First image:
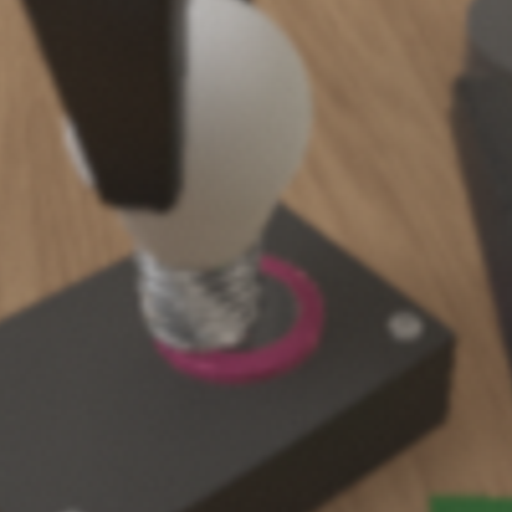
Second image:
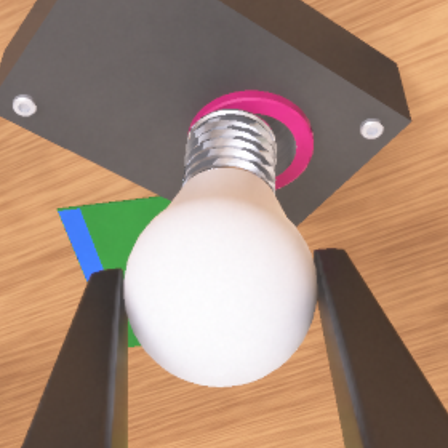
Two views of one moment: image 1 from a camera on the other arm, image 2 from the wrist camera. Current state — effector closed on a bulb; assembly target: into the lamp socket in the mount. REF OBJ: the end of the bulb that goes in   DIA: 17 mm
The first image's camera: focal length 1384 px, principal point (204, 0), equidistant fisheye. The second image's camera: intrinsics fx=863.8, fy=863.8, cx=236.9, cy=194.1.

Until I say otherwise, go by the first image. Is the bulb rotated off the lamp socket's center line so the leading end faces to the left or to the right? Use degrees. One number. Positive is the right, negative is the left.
1
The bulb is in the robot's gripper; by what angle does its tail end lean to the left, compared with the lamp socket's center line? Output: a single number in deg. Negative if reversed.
1
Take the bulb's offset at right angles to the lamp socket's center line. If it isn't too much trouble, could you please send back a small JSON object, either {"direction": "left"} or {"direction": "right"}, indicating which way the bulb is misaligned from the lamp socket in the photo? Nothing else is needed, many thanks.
{"direction": "left"}
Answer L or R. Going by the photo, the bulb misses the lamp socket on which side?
L
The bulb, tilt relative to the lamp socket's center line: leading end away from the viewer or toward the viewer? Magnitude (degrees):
Away, 3°
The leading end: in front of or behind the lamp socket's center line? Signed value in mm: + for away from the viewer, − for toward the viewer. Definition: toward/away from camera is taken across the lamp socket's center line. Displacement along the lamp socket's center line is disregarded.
-2.2
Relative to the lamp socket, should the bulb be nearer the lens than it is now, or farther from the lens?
Farther
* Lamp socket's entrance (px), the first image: (237, 309)
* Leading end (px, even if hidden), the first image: (203, 310)
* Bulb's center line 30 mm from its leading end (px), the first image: (190, 149)
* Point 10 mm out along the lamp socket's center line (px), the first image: (235, 257)
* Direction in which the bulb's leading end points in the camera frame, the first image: [0.05, 0.82, 0.57]
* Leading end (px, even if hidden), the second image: (232, 141)
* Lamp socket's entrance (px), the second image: (250, 149)
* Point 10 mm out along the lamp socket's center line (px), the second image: (251, 184)
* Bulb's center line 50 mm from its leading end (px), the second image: (215, 361)
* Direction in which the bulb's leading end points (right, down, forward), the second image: [0.05, -0.69, 0.72]
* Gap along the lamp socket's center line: 2.2 mm
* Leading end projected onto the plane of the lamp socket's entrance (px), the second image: (232, 134)
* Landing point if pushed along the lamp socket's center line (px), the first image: (204, 321)
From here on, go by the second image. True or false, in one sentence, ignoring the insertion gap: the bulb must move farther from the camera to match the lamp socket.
True, it must move farther from the camera.
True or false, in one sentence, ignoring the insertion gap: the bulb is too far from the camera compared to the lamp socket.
False, it is not too far from the camera.
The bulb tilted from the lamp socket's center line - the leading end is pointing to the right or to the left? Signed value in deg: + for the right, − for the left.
3
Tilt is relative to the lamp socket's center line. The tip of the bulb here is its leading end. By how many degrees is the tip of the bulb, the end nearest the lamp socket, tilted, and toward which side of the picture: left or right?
3° to the right
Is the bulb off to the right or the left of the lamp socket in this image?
The left
